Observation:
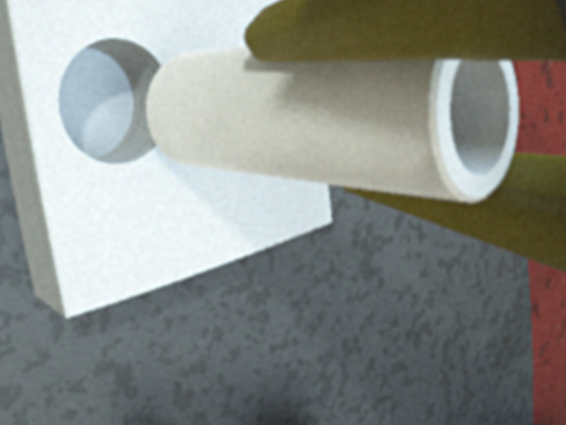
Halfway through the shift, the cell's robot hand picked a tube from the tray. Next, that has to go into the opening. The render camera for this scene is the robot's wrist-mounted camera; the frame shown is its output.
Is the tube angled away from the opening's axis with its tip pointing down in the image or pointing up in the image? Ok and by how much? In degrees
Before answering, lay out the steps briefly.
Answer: Tip at [195, 109]
50 mm back along its center line: [422, 110]
If it were straight, that would be at [416, 101]
The difference has a component of 9.2 px down in the image
At about 8.1 px/mm, that's 9.2 / 8.1 = 1.1 mm
Its back end leans asin(1.1 / 50) = 1° that way, so its tip points up in the image
Answer: up, 1 degree
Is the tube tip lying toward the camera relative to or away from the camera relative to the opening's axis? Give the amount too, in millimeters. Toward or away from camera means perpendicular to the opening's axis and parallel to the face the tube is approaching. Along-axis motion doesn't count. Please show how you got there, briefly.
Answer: Tip at [195, 109], opening at [117, 101]
Gap along the axis ≈ 5.2 mm
Pushed straight in, it lands at [180, 109]
Its miss has a component of 62.7 px away from the camera
Scale that way ≈ 4.67 px/mm
Offset = 62.7 / 4.67 = 13.4 mm
Answer: away, 13.4 mm
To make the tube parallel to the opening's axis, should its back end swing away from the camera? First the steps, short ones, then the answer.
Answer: Tip at [195, 109]
50 mm back along its center line: [422, 110]
If it were straight, that would be at [416, 101]
The difference has a component of 6.3 px away from the camera
At about 4.65 px/mm, that's 6.3 / 4.65 = 1.4 mm
Its back end leans asin(1.4 / 50) = 2° that way, so its tip points toward the camera
Answer: no
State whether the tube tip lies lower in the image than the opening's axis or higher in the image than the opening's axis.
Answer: lower
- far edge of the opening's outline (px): [171, 98]
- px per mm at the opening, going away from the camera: 4.9
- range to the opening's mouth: 11.5 cm
